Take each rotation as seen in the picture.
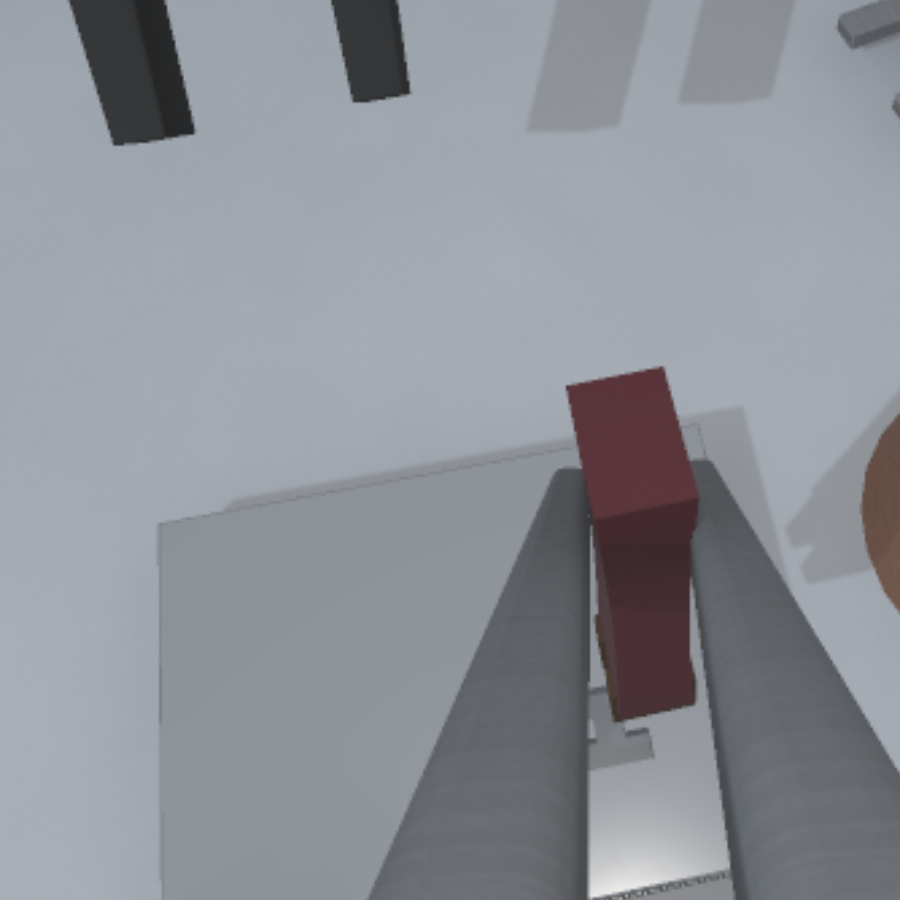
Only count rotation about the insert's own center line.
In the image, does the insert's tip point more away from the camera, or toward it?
away
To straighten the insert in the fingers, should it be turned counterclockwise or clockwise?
clockwise
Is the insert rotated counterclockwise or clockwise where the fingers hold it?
counterclockwise
